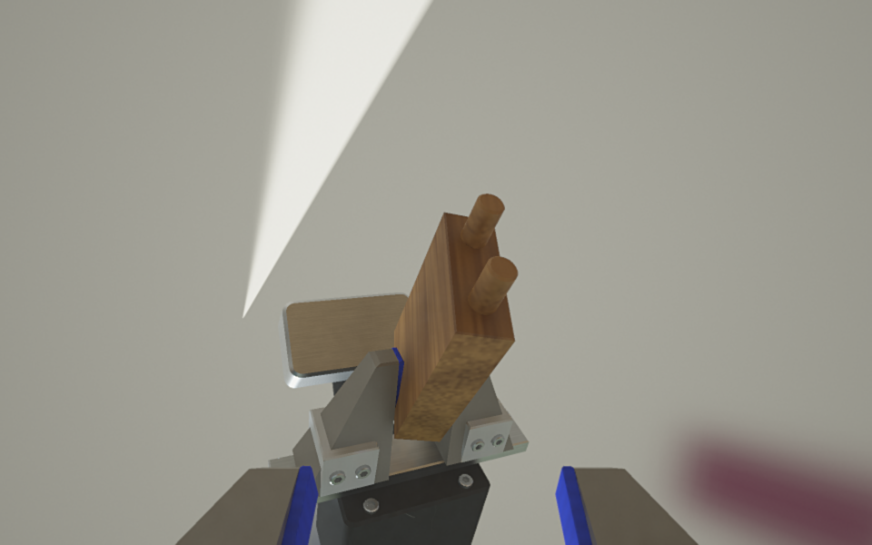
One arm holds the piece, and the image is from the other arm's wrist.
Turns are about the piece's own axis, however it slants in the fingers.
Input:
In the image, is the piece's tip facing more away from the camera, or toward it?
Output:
toward
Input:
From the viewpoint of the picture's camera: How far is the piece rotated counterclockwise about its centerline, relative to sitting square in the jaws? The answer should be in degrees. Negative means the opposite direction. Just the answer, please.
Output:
-15
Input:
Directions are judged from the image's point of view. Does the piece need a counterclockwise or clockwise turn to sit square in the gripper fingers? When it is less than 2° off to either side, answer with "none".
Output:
counterclockwise
